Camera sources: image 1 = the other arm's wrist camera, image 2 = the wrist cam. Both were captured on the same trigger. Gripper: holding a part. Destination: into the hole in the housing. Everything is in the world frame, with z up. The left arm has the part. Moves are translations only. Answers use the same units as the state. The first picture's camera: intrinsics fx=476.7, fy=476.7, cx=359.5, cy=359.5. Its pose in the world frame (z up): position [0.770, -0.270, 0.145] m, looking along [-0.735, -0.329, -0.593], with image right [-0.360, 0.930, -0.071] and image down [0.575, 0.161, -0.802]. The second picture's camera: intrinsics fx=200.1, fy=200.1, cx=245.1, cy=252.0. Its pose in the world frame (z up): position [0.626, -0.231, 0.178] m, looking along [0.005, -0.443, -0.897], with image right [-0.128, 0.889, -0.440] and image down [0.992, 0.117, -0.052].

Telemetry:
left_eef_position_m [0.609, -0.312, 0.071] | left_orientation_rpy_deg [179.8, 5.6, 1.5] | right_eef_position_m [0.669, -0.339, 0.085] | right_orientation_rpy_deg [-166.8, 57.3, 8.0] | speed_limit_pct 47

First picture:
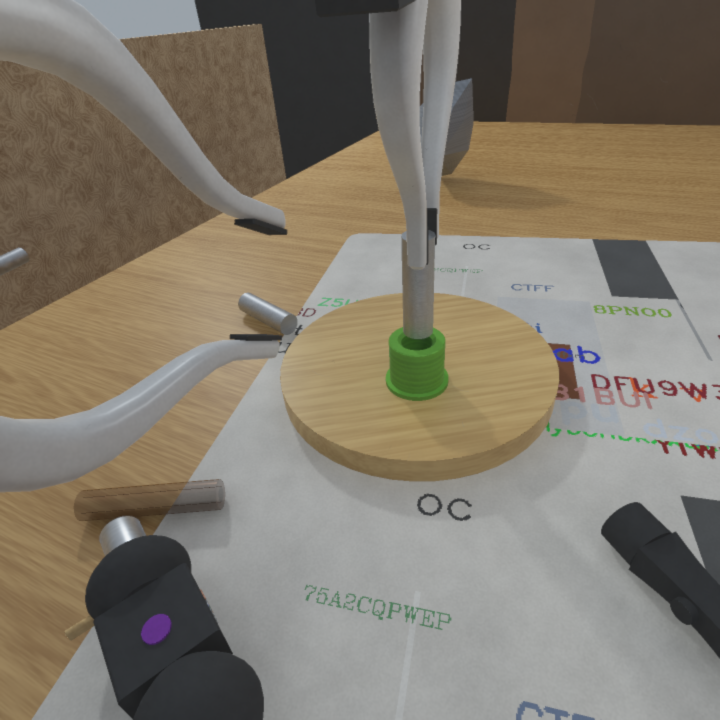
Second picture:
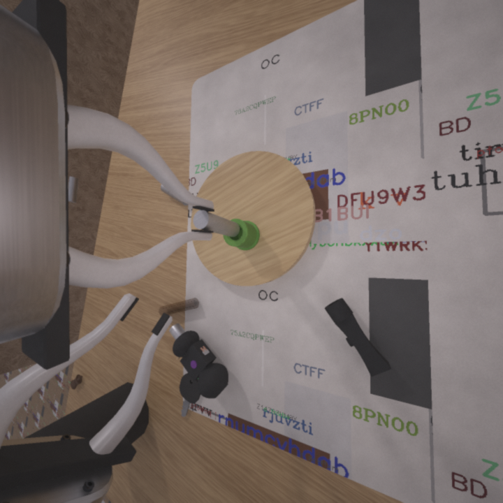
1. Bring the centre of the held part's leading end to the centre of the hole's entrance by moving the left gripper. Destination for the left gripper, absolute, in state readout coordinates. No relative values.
[0.611, -0.312, 0.068]
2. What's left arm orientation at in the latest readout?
[179.8, 5.6, 1.5]
